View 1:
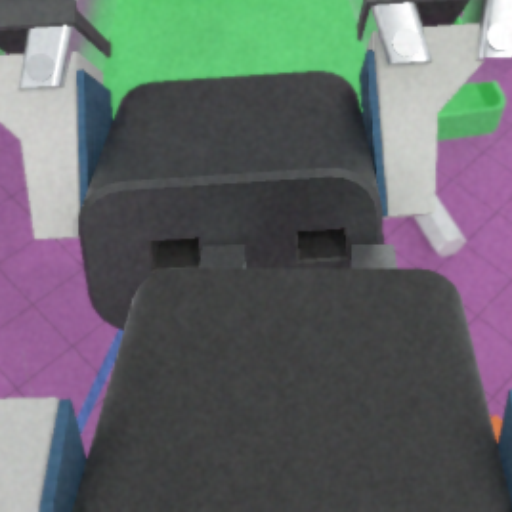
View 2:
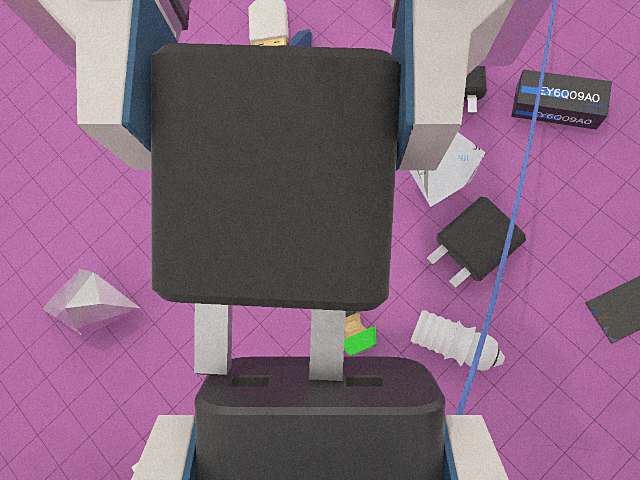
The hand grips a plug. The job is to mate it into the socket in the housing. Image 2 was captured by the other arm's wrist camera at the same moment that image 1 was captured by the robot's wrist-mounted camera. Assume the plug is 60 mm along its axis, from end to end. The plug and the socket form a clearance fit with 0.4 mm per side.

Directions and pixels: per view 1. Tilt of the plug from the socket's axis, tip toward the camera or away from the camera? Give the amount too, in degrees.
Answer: 0°

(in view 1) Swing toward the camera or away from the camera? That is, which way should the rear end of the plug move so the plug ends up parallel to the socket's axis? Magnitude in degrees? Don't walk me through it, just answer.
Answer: 0°

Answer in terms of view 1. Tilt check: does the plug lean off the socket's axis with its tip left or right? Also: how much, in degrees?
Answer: Right, 2°

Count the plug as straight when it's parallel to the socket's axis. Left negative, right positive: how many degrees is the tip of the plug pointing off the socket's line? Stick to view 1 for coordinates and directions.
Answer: 2°

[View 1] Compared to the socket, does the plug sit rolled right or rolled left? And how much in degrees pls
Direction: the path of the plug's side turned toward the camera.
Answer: Right, 3°

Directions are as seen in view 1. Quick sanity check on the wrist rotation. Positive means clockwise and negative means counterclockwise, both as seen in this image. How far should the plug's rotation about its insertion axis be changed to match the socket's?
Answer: -3°

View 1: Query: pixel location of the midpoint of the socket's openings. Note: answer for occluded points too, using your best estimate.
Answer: (248, 250)

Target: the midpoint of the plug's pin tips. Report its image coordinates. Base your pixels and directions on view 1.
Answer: (298, 254)

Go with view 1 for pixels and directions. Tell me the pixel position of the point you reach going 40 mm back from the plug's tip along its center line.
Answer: (294, 448)

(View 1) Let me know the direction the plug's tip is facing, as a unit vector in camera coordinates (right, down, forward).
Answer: [0.02, -0.35, 0.94]

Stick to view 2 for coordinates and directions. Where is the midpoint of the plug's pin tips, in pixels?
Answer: (269, 375)

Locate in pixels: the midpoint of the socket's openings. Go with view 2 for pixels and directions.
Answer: (307, 380)

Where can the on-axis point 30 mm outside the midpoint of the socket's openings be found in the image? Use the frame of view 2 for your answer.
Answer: (306, 225)

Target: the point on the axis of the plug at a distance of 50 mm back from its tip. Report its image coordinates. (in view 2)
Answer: (276, 111)

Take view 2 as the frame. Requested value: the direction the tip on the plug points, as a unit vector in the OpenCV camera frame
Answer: [-0.04, 0.99, 0.12]

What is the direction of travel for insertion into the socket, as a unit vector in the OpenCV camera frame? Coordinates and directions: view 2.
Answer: [0.00, 0.99, 0.12]

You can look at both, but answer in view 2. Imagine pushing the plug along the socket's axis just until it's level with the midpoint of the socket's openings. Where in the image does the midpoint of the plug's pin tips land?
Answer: (269, 378)

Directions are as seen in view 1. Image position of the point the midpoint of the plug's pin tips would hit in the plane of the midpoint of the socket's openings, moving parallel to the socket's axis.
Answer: (298, 252)
